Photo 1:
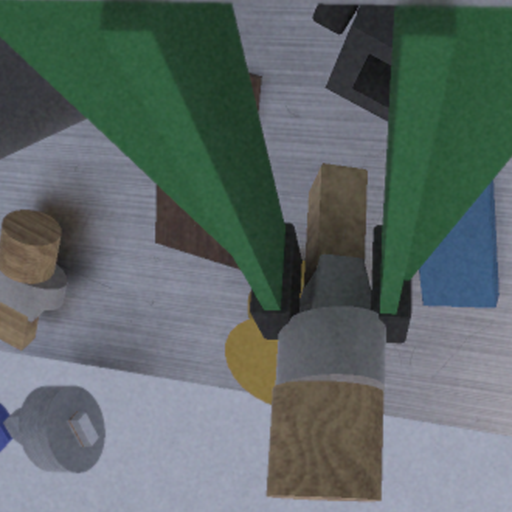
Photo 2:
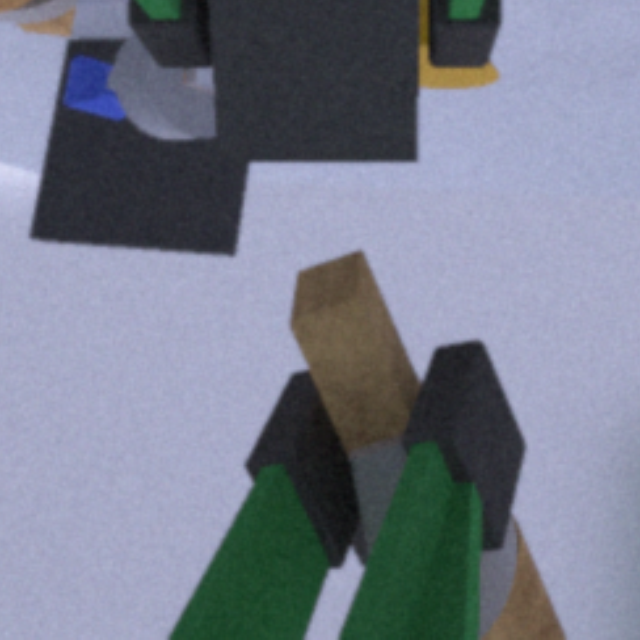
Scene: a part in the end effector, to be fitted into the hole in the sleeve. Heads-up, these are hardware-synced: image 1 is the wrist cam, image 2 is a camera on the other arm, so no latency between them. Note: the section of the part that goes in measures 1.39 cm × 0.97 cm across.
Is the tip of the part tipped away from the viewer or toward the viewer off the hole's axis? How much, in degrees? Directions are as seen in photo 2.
away, 6°
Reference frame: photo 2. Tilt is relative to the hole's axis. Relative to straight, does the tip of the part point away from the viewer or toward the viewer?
away
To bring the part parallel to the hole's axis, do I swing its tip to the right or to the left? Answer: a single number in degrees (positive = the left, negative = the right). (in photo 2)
-21
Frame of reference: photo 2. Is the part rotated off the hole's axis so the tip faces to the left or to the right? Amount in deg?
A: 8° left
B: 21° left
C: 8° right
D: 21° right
B
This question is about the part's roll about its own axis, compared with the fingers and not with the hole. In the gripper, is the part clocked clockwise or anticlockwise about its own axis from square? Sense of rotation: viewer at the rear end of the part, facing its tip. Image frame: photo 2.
clockwise
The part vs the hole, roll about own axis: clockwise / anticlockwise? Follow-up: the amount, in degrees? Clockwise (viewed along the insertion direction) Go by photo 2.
0°
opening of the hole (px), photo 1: (383, 84)
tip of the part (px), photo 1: (337, 179)
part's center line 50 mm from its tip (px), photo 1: (327, 413)
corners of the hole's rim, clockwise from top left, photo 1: (369, 53), (417, 80), (396, 112), (351, 88)
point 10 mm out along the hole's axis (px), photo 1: (365, 121)
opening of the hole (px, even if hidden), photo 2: (322, 111)
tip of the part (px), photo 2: (326, 284)
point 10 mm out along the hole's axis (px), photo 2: (324, 182)
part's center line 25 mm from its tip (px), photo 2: (394, 437)
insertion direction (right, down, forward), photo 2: [0.00, -0.93, -0.36]
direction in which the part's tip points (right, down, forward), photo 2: [-0.36, -0.90, -0.26]
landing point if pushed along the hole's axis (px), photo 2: (322, 111)
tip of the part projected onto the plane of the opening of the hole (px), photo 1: (383, 84)
